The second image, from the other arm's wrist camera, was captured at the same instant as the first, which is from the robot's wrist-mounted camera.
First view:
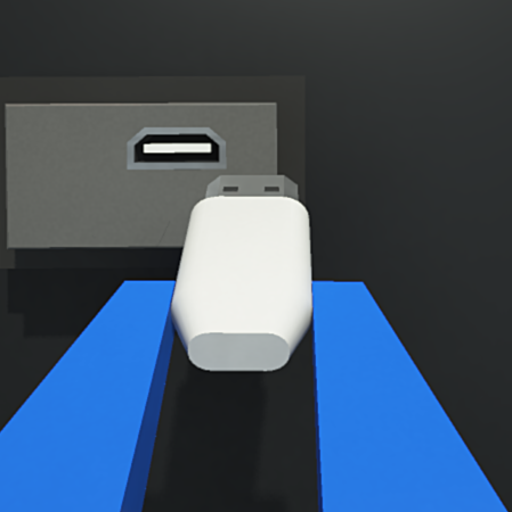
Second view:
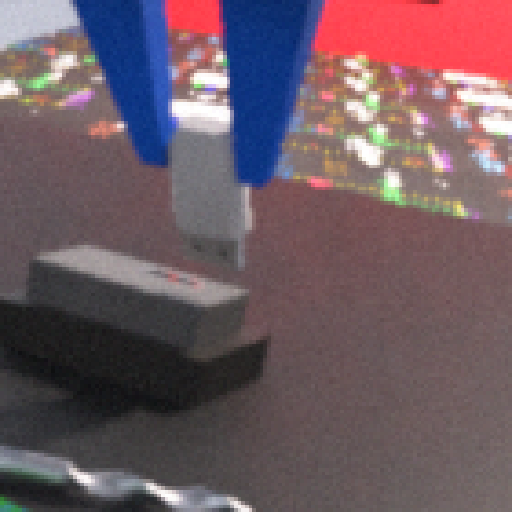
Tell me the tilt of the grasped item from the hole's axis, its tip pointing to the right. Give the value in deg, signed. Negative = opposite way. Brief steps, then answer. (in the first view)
Tip at [252, 186]
30 mm back along its center line: [241, 322]
If it were straight, that would be at [246, 209]
The difference has a component of 6.0 px to the left
At about 8.63 px/mm, that's 6.0 / 8.63 = 0.7 mm
Its tail end leans asin(0.7 / 30) = 1° that way, so its tip points to the right
Answer: 1
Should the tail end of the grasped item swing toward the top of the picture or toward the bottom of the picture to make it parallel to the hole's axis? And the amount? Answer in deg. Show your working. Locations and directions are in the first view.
Tip at [252, 186]
30 mm back along its center line: [241, 322]
If it were straight, that would be at [246, 209]
The difference has a component of 118.3 px toward the bottom of the picture
At about 8.57 px/mm, that's 118.3 / 8.57 = 13.8 mm
Its tail end leans asin(13.8 / 30) = 27° that way, so its tip points toward the top of the picture
Answer: Up, 27 degrees
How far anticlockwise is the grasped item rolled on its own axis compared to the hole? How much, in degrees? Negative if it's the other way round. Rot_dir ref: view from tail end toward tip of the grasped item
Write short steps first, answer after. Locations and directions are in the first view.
Across its tip, its midline runs from [208, 186] to [297, 186]
Matched to the hole, that would run from [208, 186] to [297, 186]
So it's rolled about 0°
Answer: 0
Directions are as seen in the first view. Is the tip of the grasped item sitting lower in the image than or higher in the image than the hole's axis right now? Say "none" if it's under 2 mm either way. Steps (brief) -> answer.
Tip at [252, 186], hole at [176, 148]
Gap along the axis ≈ 8.2 mm
Pushed straight in, it lands at [254, 182]
Its miss has a component of 34.3 px toward the bottom of the picture
Scale that way ≈ 5.94 px/mm
Offset = 34.3 / 5.94 = 5.8 mm
Answer: Lower
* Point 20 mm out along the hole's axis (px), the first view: [157, 152]
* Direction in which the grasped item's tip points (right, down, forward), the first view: [0.01, -0.48, 0.88]
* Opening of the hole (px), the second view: [171, 277]
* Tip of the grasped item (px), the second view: [215, 260]
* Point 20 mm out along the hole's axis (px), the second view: [186, 192]
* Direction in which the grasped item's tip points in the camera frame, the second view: [0.15, 0.71, 0.69]
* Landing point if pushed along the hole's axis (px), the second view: [209, 295]
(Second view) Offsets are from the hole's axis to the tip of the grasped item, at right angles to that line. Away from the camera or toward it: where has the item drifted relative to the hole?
Toward it
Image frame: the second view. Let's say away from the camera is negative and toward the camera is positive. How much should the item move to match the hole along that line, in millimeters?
-10.8 mm
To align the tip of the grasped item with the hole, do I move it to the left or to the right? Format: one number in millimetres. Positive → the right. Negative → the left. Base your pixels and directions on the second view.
-9.2
